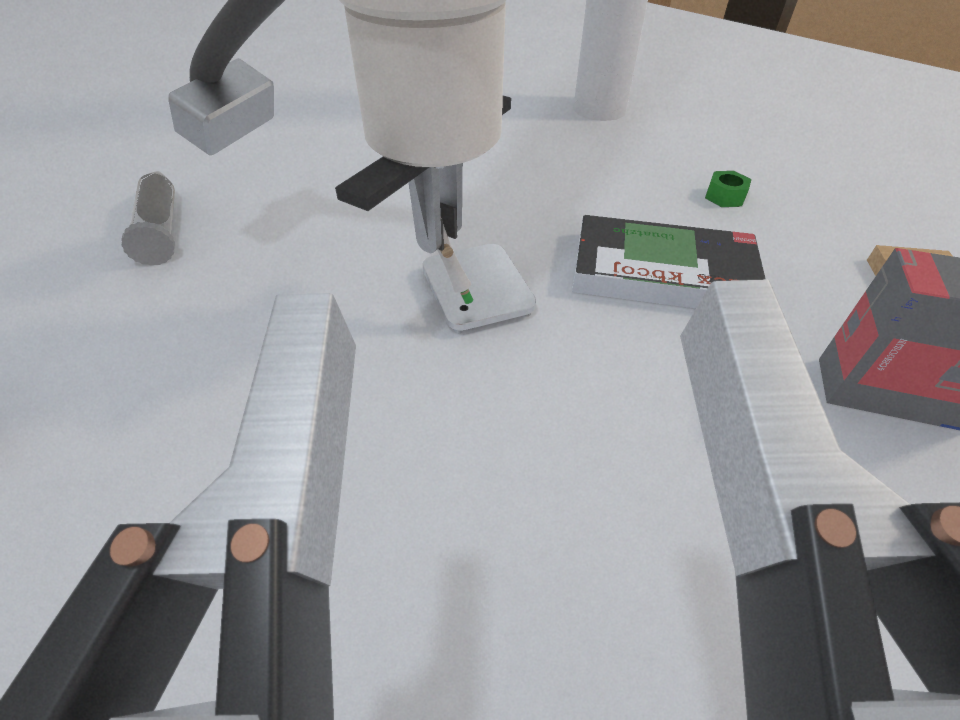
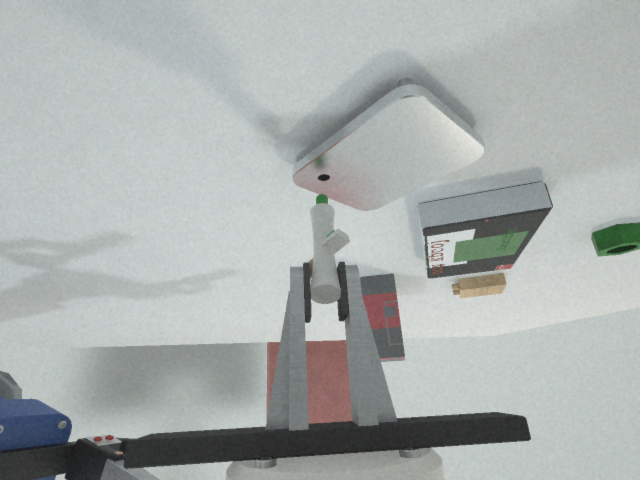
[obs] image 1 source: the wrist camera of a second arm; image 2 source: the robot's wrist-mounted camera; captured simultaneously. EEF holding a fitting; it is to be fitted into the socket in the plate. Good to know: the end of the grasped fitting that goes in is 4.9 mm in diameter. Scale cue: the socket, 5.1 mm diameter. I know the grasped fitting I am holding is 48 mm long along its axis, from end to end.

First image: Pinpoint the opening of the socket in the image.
[464, 308]
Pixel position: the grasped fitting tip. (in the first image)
[469, 301]
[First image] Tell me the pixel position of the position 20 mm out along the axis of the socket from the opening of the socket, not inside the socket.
[463, 279]
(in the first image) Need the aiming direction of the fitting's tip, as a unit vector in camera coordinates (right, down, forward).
[0.37, 0.74, 0.56]
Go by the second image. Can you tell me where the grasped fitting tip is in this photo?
[321, 198]
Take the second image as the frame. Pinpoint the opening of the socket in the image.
[323, 177]
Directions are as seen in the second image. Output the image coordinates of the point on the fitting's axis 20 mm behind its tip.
[323, 231]
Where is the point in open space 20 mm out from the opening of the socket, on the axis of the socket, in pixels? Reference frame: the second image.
[326, 222]
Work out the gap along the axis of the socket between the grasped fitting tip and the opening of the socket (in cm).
0.74
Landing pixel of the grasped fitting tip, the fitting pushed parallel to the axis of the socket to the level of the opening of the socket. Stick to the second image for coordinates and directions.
[320, 183]
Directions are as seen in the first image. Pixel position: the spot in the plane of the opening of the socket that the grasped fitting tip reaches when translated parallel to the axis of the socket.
[469, 311]
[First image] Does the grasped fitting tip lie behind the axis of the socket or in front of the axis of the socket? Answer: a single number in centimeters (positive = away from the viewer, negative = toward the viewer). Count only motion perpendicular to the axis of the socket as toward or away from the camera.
-0.31
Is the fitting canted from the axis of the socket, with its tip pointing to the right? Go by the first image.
yes
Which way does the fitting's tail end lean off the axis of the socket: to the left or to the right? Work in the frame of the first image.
left
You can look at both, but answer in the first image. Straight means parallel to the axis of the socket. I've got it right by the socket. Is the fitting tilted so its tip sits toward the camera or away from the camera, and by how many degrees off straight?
Tip toward the camera, 11°
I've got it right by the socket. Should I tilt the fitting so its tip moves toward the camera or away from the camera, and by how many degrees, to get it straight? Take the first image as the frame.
Tip away from the camera, 11°
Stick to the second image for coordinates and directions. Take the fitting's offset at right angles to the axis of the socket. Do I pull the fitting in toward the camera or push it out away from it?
Pull it in toward the camera, 4.0 mm.
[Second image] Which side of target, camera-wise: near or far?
Far.
